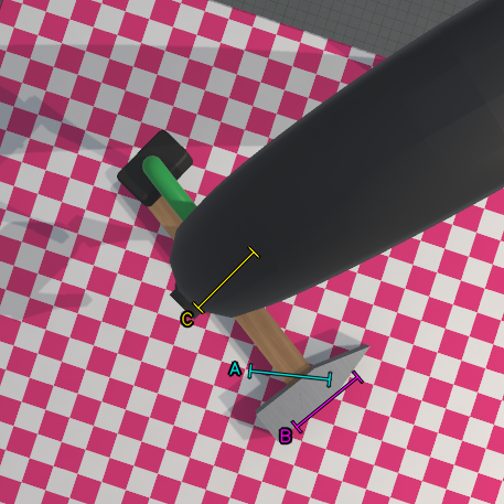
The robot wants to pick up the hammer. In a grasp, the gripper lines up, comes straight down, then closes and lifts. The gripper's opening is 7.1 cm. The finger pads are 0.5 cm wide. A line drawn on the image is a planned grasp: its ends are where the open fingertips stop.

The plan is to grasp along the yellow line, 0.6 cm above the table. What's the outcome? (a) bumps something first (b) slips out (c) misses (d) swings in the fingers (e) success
d
